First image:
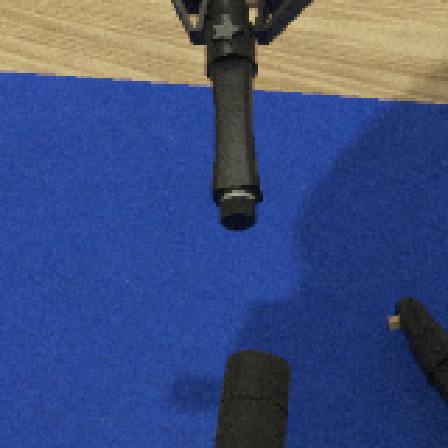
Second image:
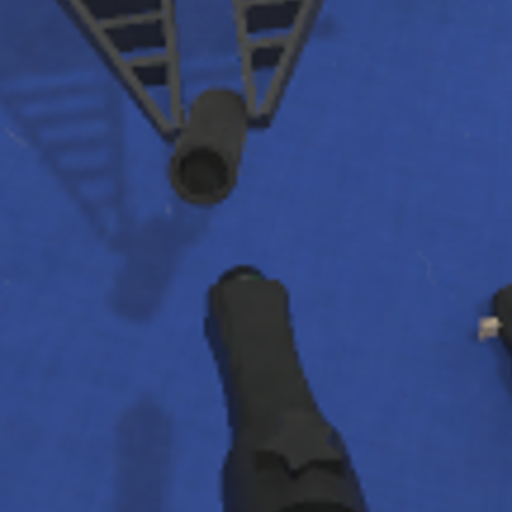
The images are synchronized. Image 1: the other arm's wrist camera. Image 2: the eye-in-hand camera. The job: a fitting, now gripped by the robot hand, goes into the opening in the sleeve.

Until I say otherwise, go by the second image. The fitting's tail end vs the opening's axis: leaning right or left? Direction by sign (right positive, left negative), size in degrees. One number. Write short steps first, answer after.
Tip at [241, 292]
30 mm back along its center line: [277, 439]
If it were straight, that would be at [215, 455]
The difference has a component of 57.1 px right
At about 11.2 px/mm, that's 57.1 / 11.2 = 5.1 mm
Its tail end leans asin(5.1 / 30) = 10° that way, so its tip points left
=> 10
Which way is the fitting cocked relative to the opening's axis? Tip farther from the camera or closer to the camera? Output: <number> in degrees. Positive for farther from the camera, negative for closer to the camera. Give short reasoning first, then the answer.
Tip at [241, 292]
30 mm back along its center line: [277, 439]
If it were straight, that would be at [215, 455]
The difference has a component of 25.8 px closer to the camera
At about 11.1 px/mm, that's 25.8 / 11.1 = 2.3 mm
Its tail end leans asin(2.3 / 30) = 4° that way, so its tip points farther from the camera
=> 4
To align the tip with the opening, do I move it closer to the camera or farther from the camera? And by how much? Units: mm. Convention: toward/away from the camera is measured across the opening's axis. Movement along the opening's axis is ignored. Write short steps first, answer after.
The second image: tip at [241, 292], opening at [202, 173]
The first image: tip at [238, 222], opening at [259, 362]
Let g be the gap along the axis, d the offset away from the second image's camera, and s the offset to the right in the second image
s ≈ 8.1 mm
In the second image it looks 11.1 mm out along the axis: 0.37 g + 0.93 d - 0.06 s = 11.1
In the first image it looks 21.6 mm out along the axis: 0.94 g - 0.31 d - 0.12 s = 21.6
Solving: g = 24.9 mm, d = 2.6 mm
=> 2.6 mm closer
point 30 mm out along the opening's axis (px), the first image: [280, 185]
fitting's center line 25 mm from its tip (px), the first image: [233, 110]
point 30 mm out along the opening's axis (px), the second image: [172, 275]
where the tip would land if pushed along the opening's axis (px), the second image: [255, 204]
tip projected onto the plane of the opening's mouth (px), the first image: [215, 368]
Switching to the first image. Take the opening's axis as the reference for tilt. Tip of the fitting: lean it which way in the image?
Left
